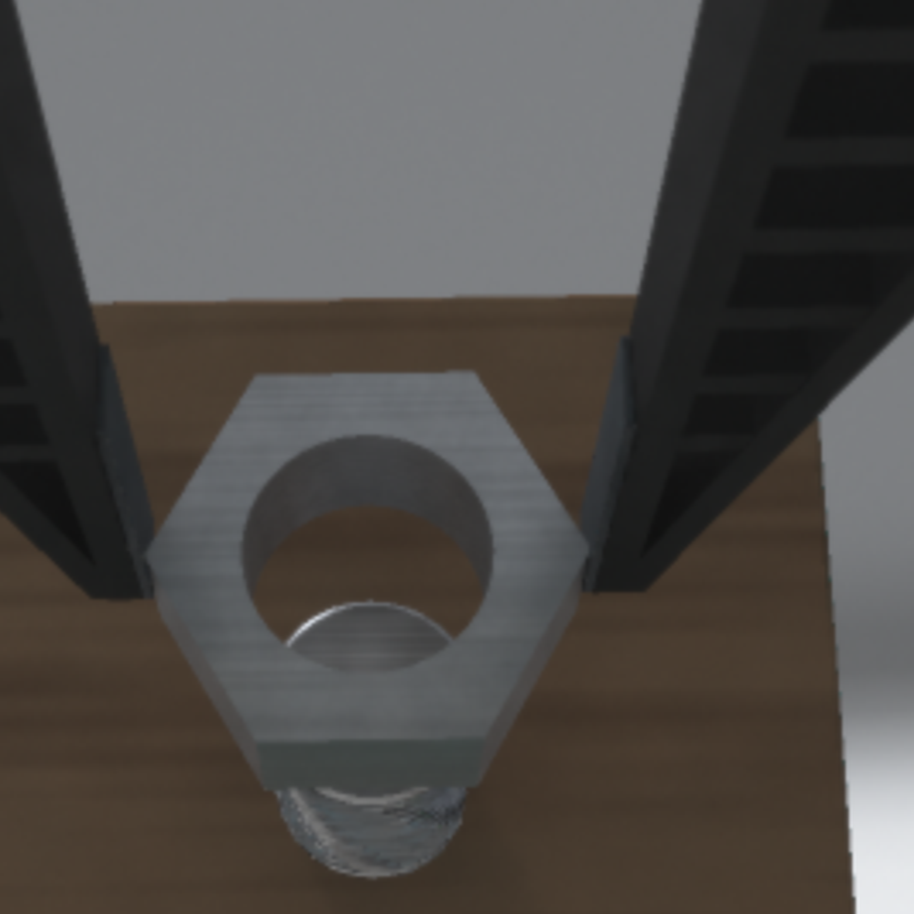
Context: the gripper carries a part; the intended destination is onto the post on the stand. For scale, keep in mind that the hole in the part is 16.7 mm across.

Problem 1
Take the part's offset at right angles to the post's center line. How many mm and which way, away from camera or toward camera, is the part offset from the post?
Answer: 5.2 mm away from the camera.
